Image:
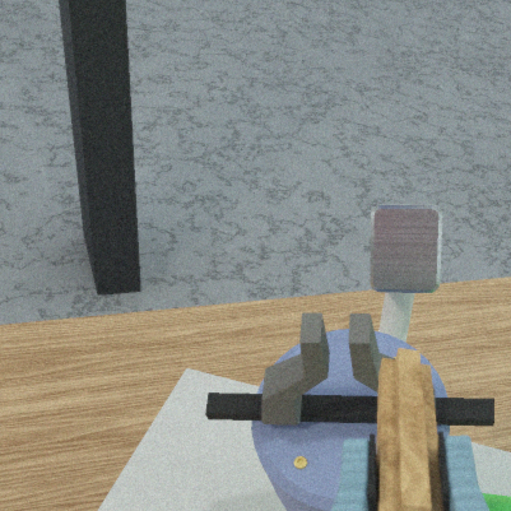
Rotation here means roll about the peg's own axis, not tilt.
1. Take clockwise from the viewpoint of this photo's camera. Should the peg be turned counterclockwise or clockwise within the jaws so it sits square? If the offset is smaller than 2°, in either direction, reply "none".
Counterclockwise
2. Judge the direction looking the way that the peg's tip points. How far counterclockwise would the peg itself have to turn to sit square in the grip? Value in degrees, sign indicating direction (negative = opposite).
13
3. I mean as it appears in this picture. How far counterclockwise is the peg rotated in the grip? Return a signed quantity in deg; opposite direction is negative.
-13
